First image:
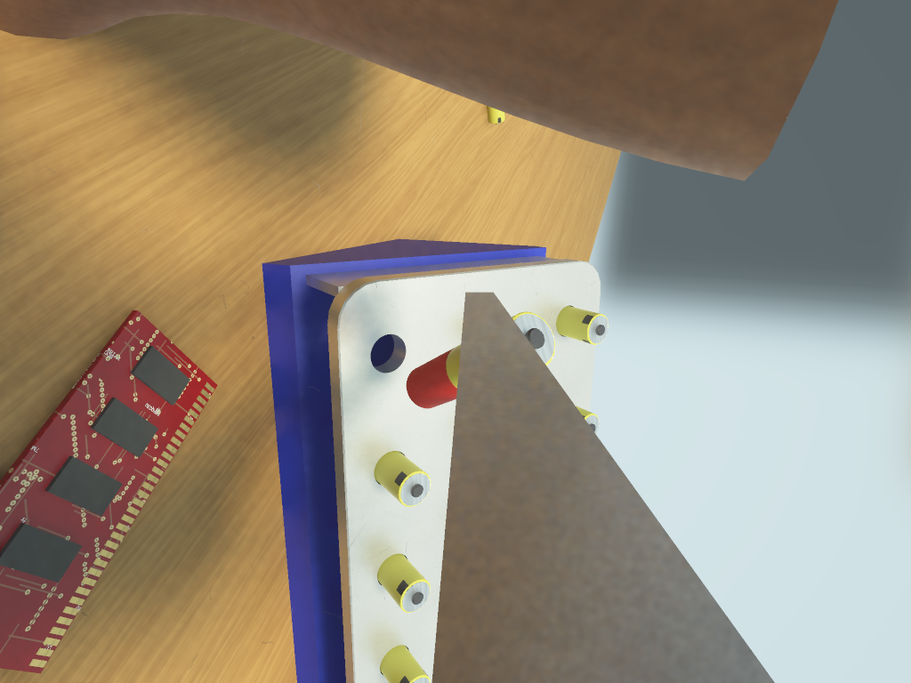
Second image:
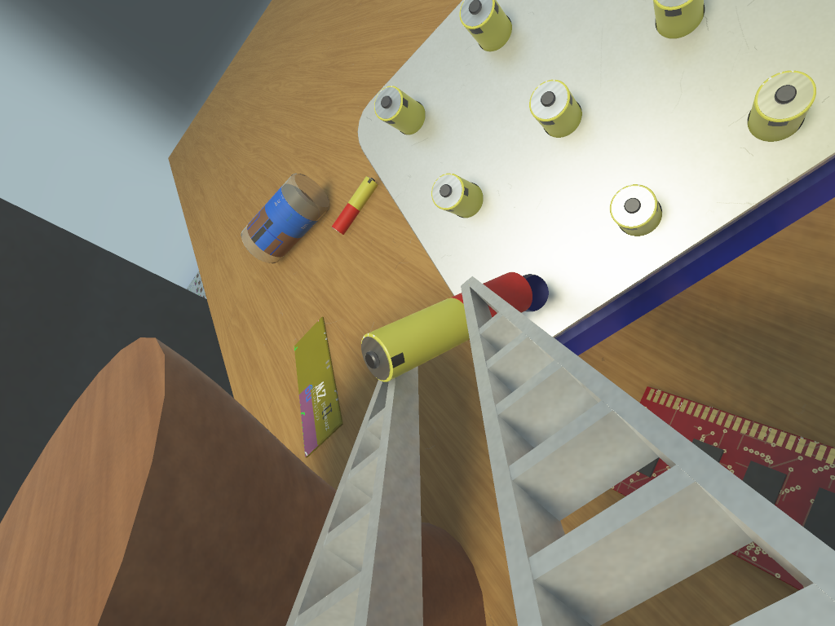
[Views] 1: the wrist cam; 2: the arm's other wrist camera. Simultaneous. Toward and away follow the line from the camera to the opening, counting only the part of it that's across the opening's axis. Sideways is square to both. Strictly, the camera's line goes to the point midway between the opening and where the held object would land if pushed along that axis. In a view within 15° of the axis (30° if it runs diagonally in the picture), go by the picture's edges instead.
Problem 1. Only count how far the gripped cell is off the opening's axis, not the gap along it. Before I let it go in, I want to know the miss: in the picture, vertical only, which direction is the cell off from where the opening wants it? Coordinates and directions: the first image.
Down
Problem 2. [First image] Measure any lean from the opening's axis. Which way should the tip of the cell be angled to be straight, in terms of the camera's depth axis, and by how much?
Toward the camera, 20°
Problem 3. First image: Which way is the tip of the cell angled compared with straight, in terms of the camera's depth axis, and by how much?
Away from the camera, 20°
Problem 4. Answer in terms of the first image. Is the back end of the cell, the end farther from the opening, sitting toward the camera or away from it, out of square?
Toward the camera
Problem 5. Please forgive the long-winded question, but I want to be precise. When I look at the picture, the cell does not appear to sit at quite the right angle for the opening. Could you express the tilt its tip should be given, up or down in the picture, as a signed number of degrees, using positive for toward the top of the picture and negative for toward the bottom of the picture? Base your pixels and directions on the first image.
+22°
